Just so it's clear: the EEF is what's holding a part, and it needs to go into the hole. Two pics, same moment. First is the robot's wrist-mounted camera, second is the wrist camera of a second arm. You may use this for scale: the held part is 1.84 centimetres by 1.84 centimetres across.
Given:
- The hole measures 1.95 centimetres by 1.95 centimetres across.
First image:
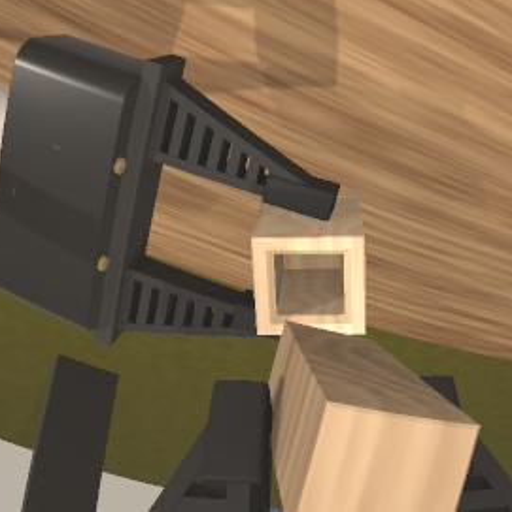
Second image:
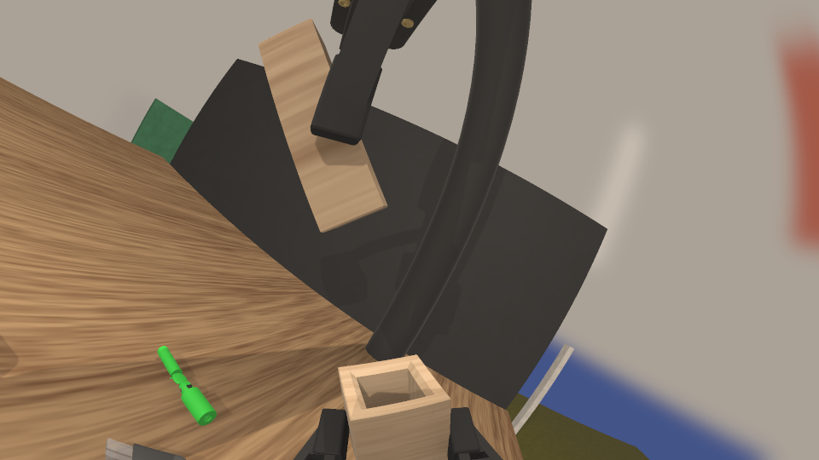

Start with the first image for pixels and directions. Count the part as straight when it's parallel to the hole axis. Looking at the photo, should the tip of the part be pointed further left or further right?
It should be pointed further right.

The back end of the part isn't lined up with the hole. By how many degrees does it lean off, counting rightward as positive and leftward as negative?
+7°

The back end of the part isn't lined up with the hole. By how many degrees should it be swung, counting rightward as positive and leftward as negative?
-7°

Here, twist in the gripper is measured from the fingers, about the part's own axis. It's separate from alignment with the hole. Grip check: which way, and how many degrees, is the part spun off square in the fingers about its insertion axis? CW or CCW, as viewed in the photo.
CW 16°

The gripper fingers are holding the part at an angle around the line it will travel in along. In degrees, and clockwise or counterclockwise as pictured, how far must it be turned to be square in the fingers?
16 degrees, counterclockwise

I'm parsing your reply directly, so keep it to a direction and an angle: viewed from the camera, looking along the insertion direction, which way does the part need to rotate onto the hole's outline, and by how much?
counterclockwise 17°

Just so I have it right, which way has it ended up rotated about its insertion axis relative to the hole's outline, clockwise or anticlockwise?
Clockwise

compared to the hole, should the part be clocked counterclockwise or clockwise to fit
counterclockwise

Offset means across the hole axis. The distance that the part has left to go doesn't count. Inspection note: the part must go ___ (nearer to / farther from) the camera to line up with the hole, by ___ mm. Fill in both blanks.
Farther from, 6.0 mm

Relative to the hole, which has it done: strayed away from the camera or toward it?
toward

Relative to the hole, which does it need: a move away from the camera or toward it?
away

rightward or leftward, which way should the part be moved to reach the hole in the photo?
leftward

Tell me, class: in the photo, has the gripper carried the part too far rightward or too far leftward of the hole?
It has carried it too far rightward.

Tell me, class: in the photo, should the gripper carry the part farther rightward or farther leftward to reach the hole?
It should carry it farther leftward.

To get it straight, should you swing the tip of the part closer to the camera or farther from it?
closer

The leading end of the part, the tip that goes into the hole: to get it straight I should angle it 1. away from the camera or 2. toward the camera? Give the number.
2
